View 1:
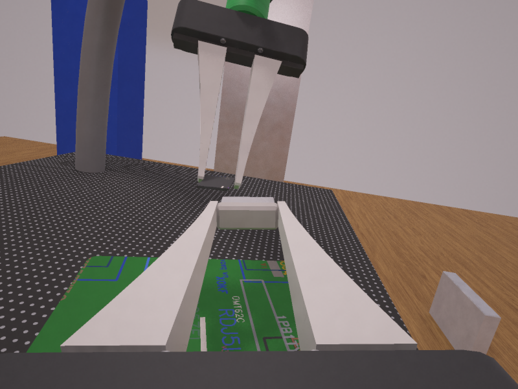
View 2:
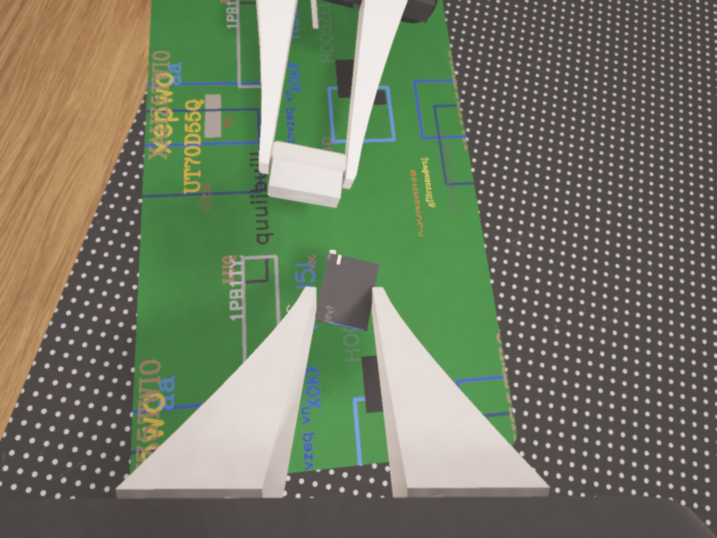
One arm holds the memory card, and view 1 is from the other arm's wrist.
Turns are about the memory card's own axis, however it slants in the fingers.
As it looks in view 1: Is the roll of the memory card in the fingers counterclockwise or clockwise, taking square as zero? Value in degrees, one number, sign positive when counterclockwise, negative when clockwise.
8
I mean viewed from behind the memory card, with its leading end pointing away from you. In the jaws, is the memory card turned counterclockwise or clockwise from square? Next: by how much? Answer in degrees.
Clockwise, 8°
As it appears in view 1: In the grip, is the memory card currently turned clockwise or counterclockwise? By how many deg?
Counterclockwise, 8°
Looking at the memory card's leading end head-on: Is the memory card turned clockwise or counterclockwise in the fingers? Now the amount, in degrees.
Counterclockwise, 8°
